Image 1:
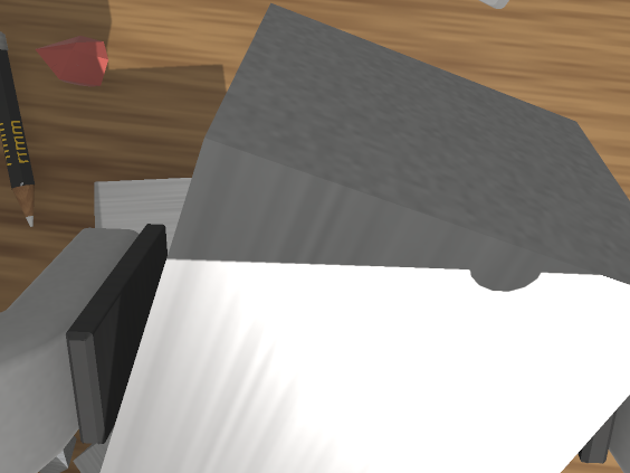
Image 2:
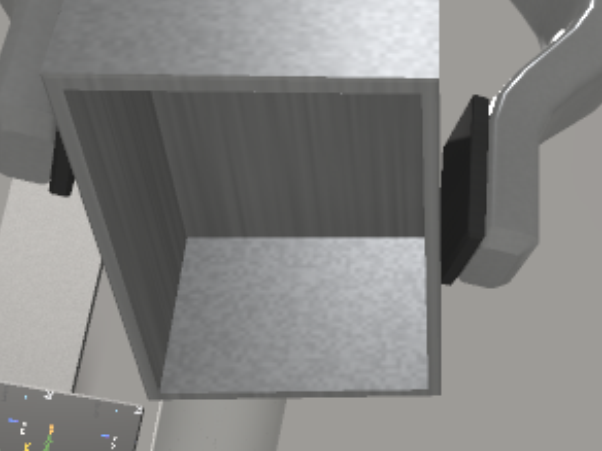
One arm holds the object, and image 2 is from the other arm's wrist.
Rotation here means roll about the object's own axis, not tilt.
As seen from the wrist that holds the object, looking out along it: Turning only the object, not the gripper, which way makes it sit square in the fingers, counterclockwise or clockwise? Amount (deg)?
Counterclockwise, 19.7°
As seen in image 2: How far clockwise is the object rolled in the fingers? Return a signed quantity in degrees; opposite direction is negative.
-19.7
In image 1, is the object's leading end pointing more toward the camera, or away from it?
Away
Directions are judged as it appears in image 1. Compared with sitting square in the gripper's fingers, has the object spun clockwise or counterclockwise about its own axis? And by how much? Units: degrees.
Clockwise, 19.7°
